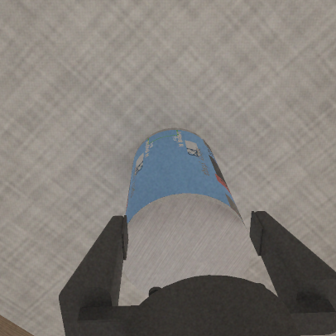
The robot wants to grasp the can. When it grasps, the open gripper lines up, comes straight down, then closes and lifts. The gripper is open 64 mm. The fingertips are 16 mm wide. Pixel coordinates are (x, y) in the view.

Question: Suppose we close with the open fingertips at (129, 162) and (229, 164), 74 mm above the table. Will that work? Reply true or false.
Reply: false
